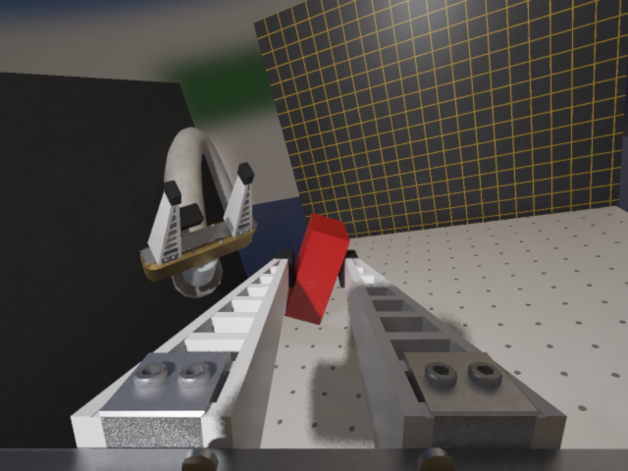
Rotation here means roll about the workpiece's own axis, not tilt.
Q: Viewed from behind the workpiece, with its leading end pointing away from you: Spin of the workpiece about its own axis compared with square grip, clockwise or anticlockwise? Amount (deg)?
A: 18° clockwise
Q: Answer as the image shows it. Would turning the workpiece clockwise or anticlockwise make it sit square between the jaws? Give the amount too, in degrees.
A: 18° anticlockwise
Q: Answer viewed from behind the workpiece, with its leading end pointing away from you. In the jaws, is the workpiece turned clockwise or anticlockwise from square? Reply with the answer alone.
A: clockwise
